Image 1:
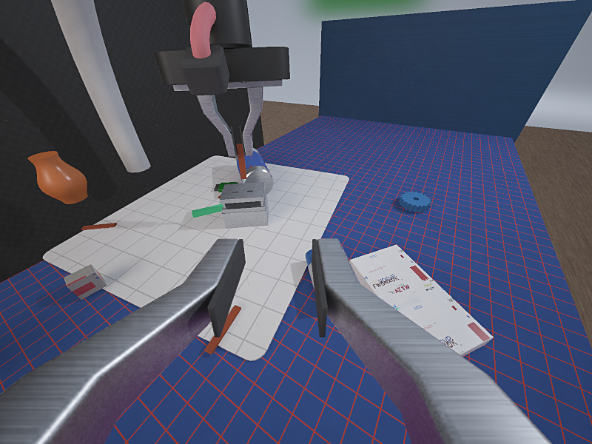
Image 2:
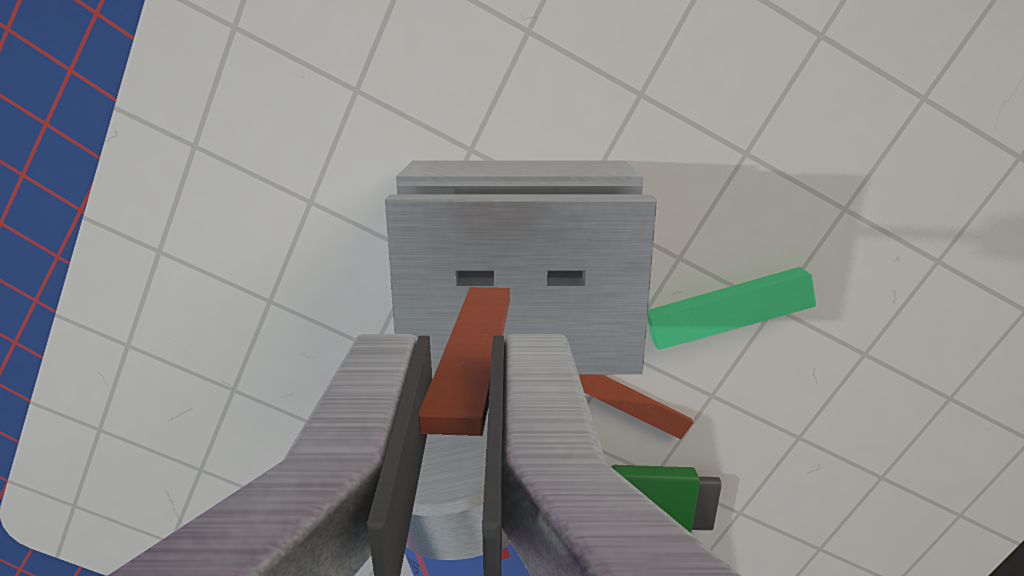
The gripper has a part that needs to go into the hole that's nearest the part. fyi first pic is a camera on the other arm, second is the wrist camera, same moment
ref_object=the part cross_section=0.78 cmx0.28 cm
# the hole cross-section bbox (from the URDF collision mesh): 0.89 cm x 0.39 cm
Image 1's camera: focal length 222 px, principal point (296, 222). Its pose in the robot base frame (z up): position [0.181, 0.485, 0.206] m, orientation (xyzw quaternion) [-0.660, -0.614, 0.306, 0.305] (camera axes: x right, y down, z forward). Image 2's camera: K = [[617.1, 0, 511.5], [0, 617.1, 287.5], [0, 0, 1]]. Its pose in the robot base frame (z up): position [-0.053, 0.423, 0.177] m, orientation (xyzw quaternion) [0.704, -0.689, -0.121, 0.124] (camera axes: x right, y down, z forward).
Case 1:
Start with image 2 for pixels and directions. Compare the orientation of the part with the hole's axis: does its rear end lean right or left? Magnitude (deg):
4° left
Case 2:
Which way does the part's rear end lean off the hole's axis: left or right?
Left
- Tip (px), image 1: (243, 178)
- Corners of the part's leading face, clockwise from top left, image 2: (469, 286), (510, 287), (510, 301), (470, 300)
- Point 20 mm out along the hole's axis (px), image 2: (469, 310)
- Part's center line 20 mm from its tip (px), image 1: (242, 164)
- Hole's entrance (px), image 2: (474, 278)
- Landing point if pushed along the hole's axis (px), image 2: (493, 258)
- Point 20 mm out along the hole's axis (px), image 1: (247, 178)
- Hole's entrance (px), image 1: (250, 191)
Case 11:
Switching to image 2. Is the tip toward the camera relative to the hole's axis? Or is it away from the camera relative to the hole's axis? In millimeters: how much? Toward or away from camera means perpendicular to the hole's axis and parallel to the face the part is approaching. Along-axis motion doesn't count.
5.3 mm toward
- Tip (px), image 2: (490, 293)
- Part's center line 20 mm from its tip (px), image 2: (477, 334)
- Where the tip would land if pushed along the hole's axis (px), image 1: (246, 193)
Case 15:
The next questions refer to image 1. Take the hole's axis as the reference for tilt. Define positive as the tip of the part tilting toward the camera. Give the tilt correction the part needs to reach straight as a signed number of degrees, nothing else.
2
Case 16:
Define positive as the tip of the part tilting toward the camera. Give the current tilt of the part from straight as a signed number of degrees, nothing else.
-2
